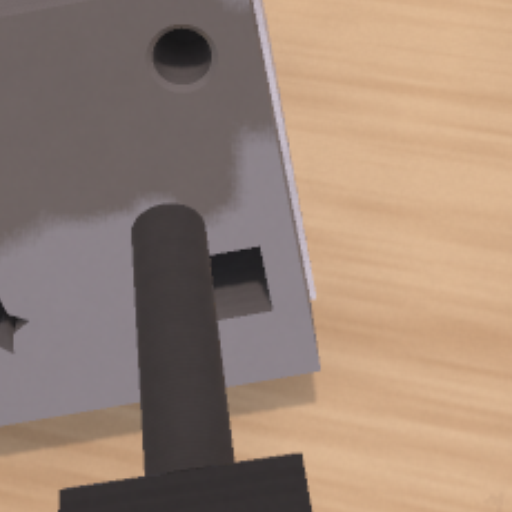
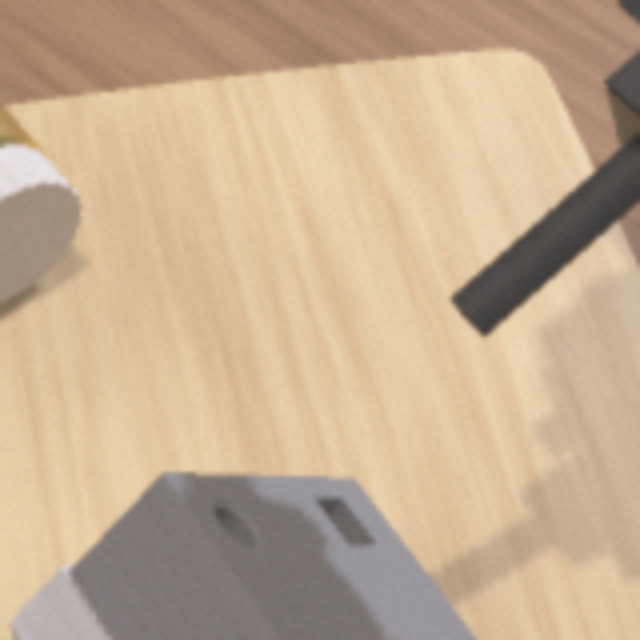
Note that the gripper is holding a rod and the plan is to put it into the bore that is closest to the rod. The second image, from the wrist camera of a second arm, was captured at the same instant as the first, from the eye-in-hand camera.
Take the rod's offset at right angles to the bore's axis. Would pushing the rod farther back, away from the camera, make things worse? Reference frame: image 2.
Yes

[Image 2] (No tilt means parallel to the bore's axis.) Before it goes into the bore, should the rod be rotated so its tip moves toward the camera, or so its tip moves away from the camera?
It should be rotated so its tip moves away from the camera.

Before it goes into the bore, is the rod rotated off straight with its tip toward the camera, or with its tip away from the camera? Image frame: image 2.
It's rotated with its tip toward the camera.

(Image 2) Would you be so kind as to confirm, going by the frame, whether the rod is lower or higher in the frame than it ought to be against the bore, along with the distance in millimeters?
Lower, 2.3 mm

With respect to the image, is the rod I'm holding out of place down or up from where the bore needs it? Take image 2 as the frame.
down
